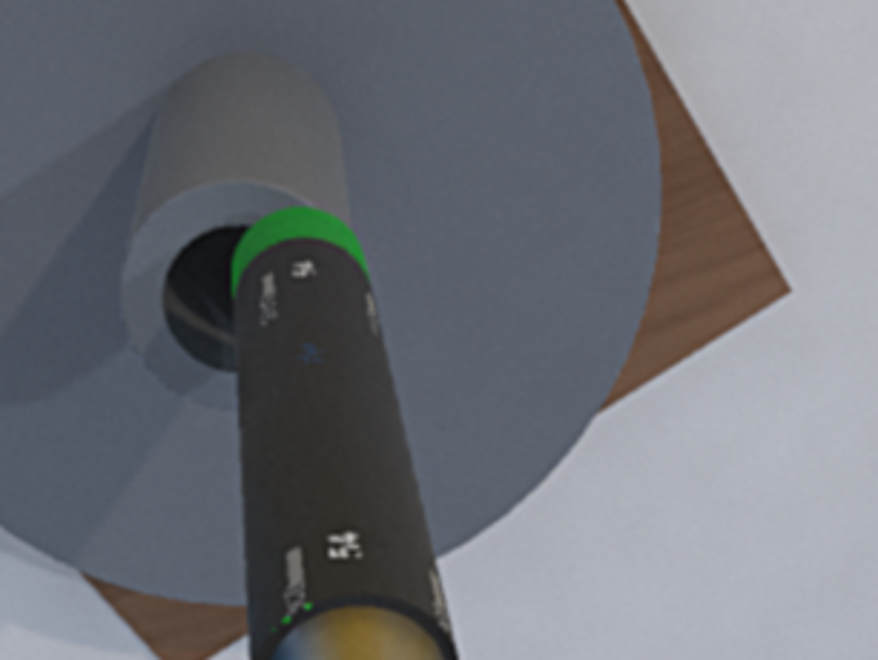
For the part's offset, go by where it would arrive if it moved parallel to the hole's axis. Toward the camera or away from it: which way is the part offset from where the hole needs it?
Toward
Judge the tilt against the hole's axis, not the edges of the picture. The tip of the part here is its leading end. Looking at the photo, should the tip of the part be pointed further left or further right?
It should be pointed further right.
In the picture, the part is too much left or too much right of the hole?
Too much right
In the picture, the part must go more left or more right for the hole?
More left
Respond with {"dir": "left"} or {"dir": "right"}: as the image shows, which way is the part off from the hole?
{"dir": "right"}
